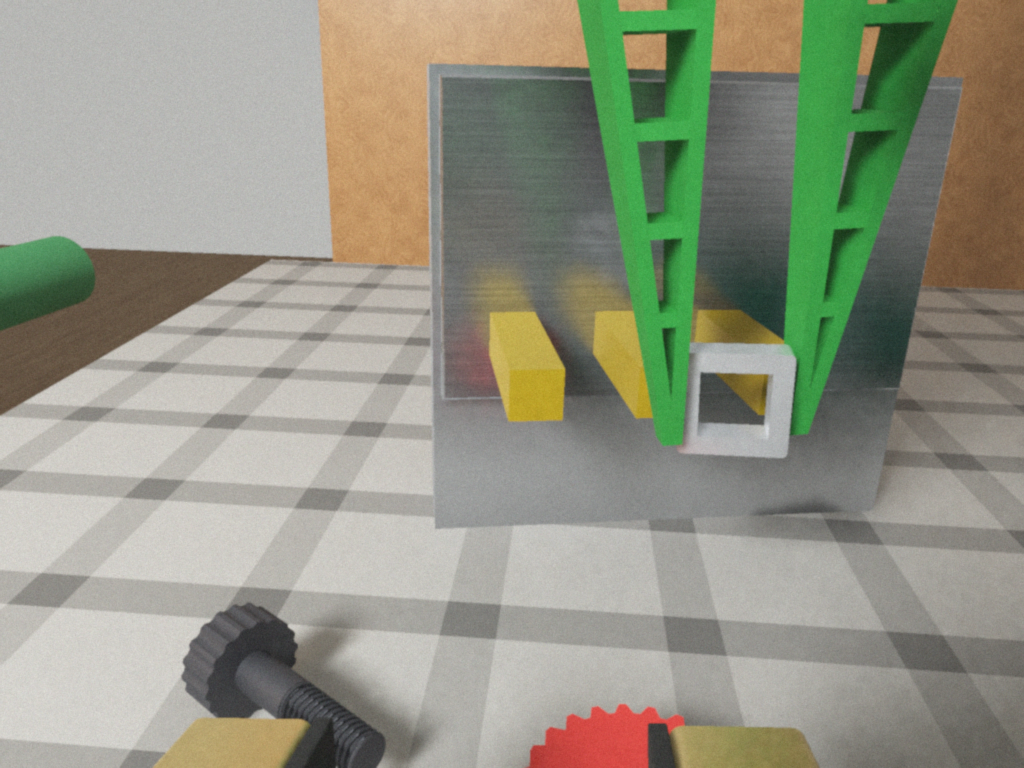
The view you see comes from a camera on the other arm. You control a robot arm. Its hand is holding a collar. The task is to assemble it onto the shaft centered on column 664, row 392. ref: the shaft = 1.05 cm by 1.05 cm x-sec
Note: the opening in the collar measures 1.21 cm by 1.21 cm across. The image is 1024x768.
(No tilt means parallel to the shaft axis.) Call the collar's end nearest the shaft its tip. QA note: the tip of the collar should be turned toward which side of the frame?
Left
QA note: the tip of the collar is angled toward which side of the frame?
Right
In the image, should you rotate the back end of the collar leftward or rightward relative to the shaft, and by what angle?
Rightward, 17°
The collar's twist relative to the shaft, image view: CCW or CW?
CCW
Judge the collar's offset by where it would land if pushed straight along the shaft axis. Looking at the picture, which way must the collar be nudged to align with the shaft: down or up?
Down
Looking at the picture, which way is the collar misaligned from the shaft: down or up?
Up
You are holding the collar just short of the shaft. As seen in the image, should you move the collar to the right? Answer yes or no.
No
